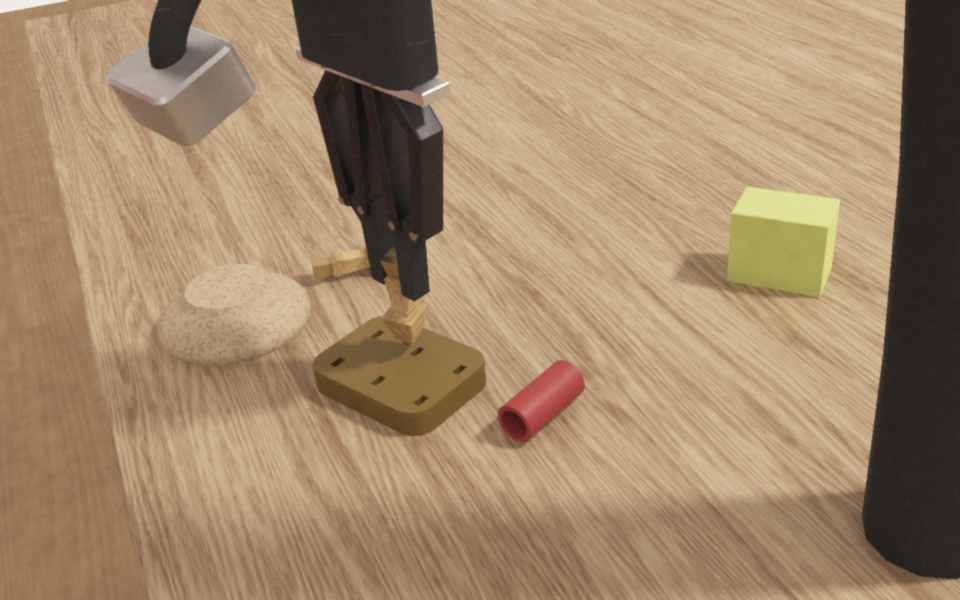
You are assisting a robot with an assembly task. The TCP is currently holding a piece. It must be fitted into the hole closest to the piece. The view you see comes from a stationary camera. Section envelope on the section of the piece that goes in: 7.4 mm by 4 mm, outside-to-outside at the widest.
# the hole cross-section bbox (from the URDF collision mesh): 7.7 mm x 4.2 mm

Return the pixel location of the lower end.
(409, 343)

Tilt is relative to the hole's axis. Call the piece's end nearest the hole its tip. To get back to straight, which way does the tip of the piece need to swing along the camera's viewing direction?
Toward the camera

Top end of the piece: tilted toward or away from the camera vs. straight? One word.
toward

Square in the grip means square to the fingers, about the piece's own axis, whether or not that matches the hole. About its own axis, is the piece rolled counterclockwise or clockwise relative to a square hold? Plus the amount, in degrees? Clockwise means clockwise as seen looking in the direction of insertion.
Can't tell exactly from this view: probably between 5.0° clockwise and 24.0° counterclockwise. A closer look or another angle would help.

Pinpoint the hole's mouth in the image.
(416, 351)

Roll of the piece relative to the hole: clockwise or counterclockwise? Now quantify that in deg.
Can't tell exactly from this view: somewhere between 6.0° counterclockwise and 35.0° counterclockwise. I'd look again from closer, or from another side.

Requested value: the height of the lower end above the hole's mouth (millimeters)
3 mm

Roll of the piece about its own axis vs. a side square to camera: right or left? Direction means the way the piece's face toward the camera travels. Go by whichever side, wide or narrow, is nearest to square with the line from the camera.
left

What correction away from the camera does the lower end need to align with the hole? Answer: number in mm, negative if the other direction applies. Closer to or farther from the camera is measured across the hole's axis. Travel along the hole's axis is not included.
-4

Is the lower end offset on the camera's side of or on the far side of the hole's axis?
far side

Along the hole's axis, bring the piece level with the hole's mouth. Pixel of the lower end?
(410, 348)

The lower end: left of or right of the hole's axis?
left

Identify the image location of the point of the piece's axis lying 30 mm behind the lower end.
(403, 298)

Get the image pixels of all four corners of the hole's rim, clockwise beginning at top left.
(409, 353), (418, 346), (424, 349), (414, 356)

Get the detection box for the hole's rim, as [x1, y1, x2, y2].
[409, 346, 424, 356]

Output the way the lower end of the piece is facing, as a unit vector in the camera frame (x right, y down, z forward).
[0.07, 0.79, 0.61]
